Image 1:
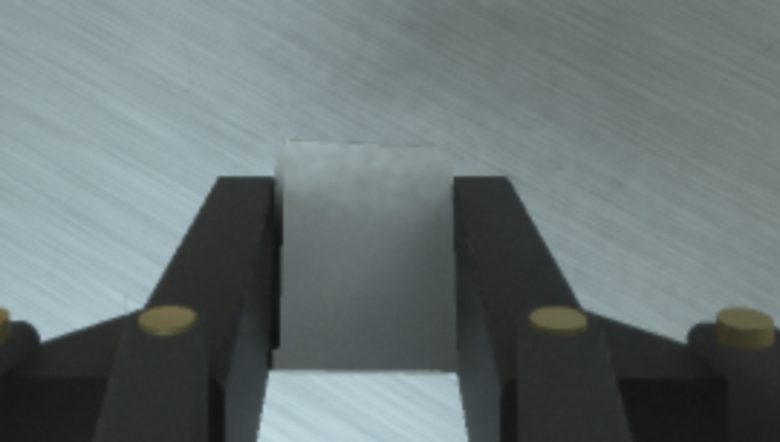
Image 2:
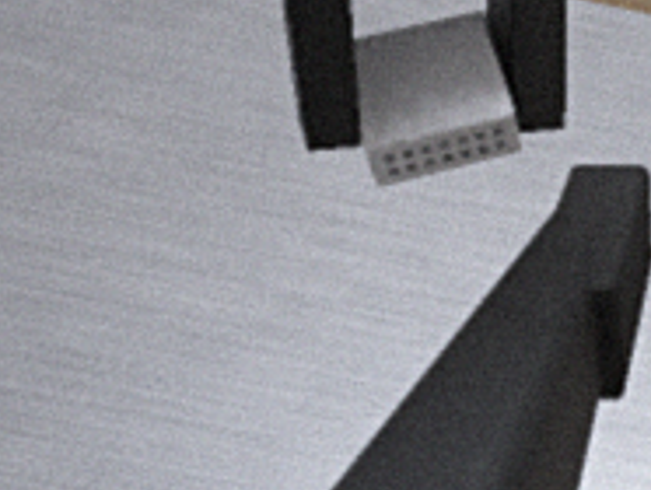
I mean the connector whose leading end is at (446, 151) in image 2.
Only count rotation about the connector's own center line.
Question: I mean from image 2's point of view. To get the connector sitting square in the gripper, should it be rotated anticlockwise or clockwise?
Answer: Clockwise
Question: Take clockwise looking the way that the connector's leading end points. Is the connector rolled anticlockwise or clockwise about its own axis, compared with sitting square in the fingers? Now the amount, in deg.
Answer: Clockwise, 12 degrees
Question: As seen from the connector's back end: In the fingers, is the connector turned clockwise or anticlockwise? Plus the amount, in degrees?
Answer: Clockwise, 12 degrees
